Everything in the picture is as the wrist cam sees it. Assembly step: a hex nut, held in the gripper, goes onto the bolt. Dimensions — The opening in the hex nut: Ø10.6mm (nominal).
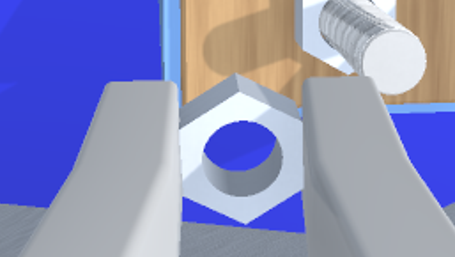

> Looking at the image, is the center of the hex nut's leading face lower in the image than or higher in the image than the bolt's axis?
Lower
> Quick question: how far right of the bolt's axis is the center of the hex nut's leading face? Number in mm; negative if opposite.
-22.7
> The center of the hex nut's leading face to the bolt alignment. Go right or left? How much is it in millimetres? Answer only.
Right, 22.7 mm
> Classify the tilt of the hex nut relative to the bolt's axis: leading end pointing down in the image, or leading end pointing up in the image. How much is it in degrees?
Up, 3°
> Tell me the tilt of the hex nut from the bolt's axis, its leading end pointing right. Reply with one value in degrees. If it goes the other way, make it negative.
+3
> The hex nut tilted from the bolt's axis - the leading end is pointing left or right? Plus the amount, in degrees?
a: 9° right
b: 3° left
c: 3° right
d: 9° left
c
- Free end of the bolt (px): (394, 62)
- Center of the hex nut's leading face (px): (238, 135)
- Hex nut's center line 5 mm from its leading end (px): (240, 149)
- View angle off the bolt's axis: 21°
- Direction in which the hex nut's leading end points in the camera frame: [-0.07, -0.23, 0.97]
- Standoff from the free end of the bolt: 2.8 mm
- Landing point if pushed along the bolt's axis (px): (235, 129)
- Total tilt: 4°
